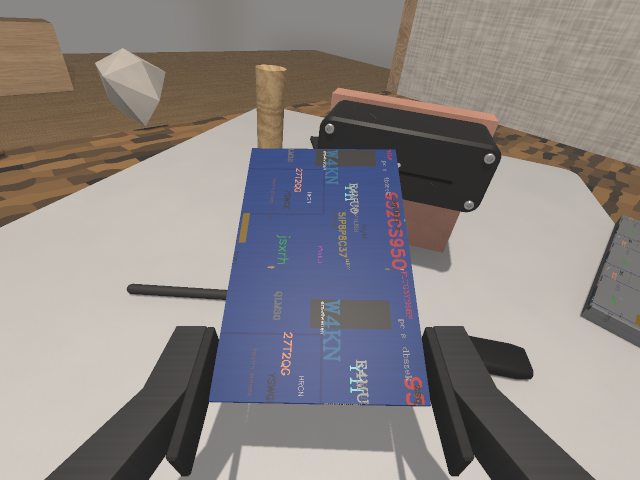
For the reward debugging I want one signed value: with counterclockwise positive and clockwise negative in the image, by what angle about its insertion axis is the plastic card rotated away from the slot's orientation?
3.1°

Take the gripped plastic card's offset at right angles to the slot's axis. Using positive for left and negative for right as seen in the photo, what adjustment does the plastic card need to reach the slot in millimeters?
-33 mm

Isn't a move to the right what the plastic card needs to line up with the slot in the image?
Yes

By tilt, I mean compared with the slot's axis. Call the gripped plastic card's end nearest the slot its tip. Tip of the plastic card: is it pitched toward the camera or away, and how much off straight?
Toward, 21.4°

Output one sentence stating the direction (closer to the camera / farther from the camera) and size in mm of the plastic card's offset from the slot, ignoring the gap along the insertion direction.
The plastic card is 16 mm closer to the camera.

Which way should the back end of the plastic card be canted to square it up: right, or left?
It should be canted left.
